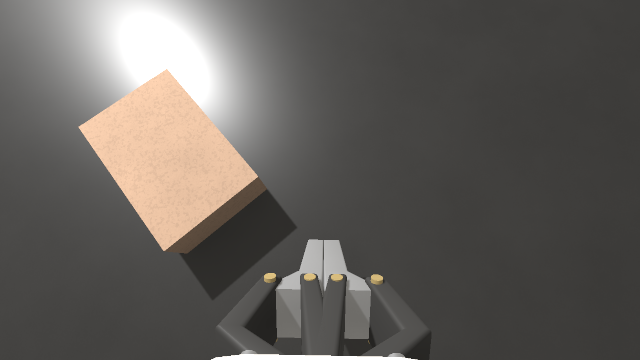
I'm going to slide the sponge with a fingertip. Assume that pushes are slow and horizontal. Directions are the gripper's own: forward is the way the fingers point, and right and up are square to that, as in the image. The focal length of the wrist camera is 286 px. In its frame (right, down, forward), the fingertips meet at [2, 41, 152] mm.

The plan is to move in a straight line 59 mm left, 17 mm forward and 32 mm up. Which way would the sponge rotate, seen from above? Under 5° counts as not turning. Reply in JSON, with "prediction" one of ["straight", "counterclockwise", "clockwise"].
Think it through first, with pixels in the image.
The push goes from [323, 258] to [221, 189].
In the image, it goes mostly left.
The center of mass is at [176, 159].
The push's line passes through the center of mass.
Pushing left, through the center of mass, slides it with almost no turn.
Answer: {"prediction": "straight"}

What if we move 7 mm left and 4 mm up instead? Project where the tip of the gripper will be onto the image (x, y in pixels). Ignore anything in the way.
[310, 251]

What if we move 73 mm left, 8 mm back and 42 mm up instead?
[170, 181]

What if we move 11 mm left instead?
[302, 257]

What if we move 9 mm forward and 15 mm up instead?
[323, 225]
